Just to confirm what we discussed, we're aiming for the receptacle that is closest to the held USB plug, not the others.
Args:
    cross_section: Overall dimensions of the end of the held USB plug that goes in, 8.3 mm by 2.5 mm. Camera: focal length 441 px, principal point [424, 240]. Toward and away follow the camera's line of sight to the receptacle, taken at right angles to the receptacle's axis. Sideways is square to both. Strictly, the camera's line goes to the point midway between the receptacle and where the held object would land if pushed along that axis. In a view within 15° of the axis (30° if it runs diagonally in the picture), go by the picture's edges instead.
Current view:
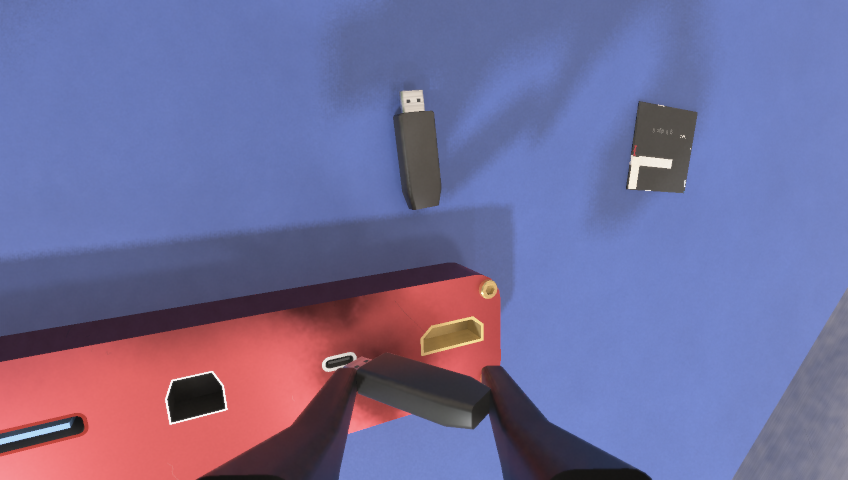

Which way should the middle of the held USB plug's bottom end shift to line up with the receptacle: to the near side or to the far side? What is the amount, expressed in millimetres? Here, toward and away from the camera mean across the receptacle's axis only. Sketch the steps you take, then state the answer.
Tip at [352, 365], receptacle at [339, 361]
Gap along the axis ≈ 15.7 mm
Pushed straight in, it lands at [337, 342]
Its miss has a component of 16.9 px to the near side
Scale that way ≈ 2.98 px/mm
Offset = 16.9 / 2.98 = 5.7 mm
Answer: 5.7 mm to the far side
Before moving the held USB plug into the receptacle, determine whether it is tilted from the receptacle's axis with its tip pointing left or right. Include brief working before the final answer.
Tip at [352, 365]
30 mm back along its center line: [449, 397]
If it were straight, that would be at [392, 428]
The difference has a component of 66.9 px right
At about 4.75 px/mm, that's 66.9 / 4.75 = 14.1 mm
Its tail end leans asin(14.1 / 30) = 28° that way, so its tip points left
Answer: Left
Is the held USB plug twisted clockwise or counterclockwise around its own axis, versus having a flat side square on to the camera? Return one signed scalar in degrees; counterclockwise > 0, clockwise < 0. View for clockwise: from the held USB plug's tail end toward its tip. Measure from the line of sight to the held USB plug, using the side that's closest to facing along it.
34
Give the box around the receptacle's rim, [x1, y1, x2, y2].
[325, 355, 353, 368]
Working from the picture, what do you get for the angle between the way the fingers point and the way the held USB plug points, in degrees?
55
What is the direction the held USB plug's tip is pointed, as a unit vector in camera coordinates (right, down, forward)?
[-0.82, -0.08, 0.56]
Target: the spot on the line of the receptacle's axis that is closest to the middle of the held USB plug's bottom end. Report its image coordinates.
[354, 386]
